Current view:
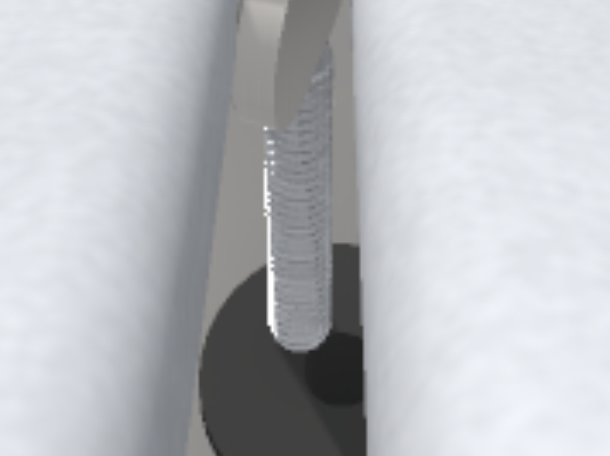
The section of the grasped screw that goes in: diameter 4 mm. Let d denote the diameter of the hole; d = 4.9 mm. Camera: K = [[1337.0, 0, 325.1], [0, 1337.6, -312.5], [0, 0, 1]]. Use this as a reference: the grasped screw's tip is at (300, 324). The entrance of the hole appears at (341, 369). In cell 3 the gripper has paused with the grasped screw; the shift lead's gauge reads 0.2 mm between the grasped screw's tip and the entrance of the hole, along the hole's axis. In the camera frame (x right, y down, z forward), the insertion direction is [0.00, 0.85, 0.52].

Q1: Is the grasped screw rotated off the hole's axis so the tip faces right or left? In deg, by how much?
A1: 0°

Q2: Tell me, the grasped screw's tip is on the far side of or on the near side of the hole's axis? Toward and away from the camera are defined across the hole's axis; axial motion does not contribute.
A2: far side

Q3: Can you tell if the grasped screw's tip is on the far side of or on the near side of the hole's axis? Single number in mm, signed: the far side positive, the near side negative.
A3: +3
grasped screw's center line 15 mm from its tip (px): (299, 173)
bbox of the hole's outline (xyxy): [303, 333, 380, 406]
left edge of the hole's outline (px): (303, 369)
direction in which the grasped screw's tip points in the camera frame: [-0.01, 0.84, 0.54]
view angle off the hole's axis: 31°
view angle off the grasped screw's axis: 32°
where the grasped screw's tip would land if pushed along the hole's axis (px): (300, 326)
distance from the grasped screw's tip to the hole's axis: 4 mm
